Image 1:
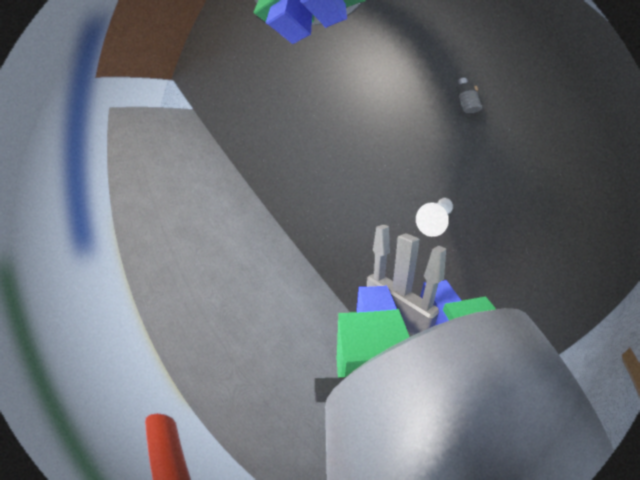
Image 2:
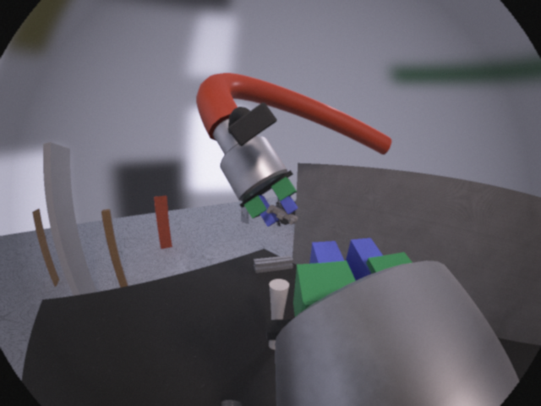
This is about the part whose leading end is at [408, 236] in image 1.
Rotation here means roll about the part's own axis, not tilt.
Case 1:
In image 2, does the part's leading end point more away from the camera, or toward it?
toward
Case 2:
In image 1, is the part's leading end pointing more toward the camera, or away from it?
toward
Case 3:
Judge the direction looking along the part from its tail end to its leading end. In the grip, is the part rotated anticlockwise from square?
no
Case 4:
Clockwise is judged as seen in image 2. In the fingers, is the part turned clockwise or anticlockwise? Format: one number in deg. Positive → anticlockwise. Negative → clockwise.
31.4
